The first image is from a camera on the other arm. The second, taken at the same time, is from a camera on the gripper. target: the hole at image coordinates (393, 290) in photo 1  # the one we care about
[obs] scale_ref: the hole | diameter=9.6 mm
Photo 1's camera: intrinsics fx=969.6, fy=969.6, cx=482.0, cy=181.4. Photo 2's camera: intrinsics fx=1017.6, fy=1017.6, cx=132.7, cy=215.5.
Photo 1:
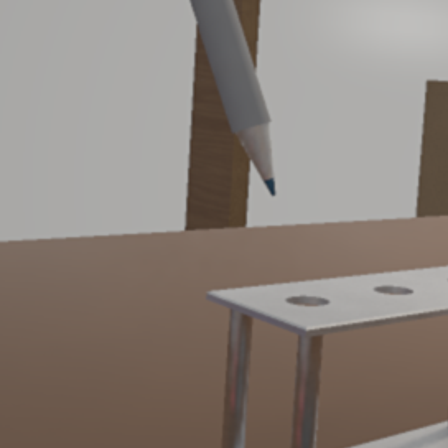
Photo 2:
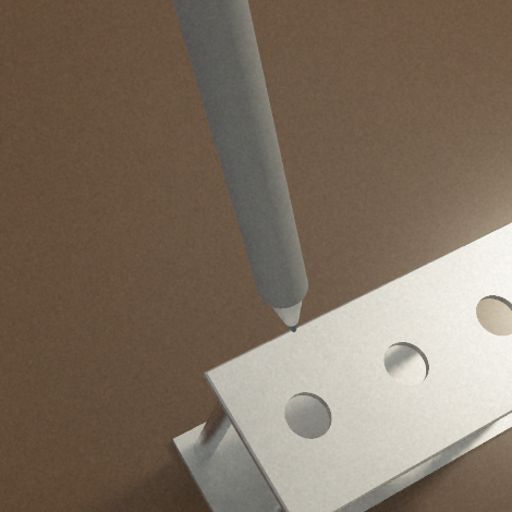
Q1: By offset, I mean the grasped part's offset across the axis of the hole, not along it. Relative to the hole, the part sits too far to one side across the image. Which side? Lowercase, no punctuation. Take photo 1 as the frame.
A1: left

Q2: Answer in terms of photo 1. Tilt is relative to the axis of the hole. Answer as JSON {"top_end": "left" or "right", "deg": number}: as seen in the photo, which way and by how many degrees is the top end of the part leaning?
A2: {"top_end": "left", "deg": 21}

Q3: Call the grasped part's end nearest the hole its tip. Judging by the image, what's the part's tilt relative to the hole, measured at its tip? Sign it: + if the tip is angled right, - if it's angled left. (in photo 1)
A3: 21°

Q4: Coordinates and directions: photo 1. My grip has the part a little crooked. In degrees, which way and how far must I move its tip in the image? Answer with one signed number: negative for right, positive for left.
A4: 21°

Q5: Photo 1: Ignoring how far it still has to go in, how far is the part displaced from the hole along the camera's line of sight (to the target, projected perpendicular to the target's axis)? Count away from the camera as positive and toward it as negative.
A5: -8.4 mm

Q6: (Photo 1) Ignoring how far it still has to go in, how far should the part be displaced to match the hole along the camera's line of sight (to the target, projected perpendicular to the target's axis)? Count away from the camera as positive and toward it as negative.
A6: +8.4 mm
